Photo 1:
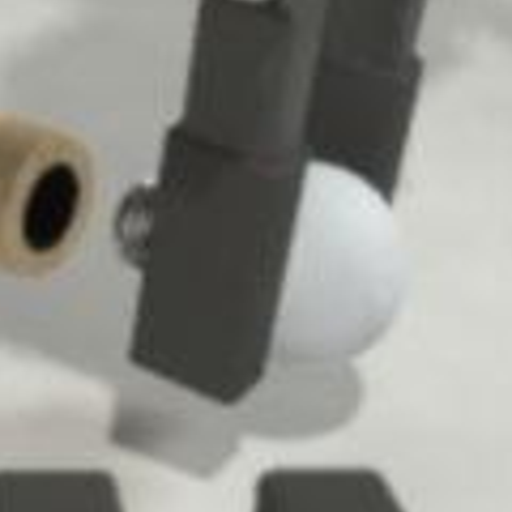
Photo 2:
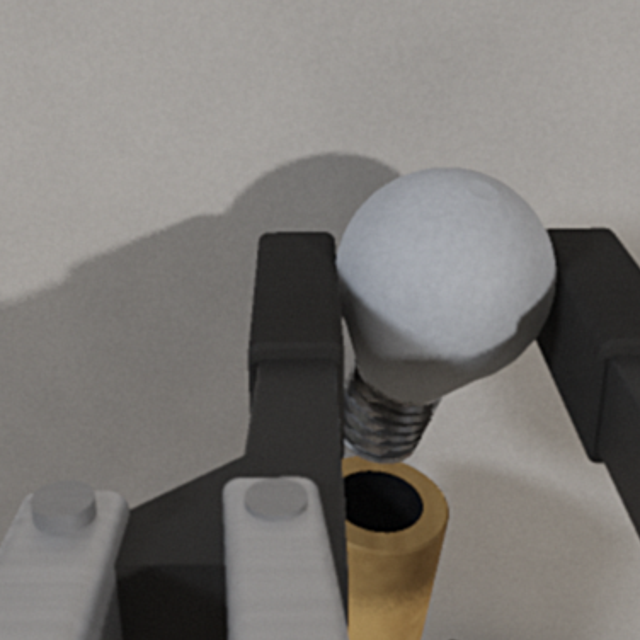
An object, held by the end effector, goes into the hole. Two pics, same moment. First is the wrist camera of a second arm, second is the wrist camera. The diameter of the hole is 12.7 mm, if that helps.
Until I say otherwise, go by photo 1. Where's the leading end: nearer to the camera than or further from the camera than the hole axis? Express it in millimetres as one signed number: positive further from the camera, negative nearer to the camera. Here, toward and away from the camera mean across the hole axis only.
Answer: 1.3
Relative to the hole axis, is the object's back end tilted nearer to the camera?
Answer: yes
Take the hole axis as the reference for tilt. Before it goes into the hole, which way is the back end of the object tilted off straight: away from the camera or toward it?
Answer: The back end is tilted 12.4° toward the camera.
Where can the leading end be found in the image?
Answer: [142, 222]
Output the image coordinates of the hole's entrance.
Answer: [51, 208]
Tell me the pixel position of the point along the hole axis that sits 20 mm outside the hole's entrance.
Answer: [178, 253]
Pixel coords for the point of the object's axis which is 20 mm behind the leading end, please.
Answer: [261, 255]
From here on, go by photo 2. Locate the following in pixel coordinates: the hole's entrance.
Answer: [377, 500]
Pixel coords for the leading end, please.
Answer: [374, 431]
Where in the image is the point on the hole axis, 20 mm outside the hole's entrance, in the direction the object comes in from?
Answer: [399, 382]
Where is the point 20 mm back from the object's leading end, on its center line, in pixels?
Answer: [424, 319]
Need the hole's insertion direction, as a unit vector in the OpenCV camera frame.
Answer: [-0.09, 0.84, 0.54]
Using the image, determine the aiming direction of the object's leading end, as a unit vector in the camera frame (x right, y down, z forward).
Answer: [-0.24, 0.72, 0.65]
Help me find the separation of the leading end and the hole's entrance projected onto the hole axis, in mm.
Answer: 12.8 mm
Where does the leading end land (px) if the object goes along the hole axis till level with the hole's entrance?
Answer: [361, 504]
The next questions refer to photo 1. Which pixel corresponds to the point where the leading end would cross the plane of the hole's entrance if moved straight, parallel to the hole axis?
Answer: [61, 194]
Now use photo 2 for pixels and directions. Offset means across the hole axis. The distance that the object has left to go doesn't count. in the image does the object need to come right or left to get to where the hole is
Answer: right
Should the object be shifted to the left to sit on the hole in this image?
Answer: No
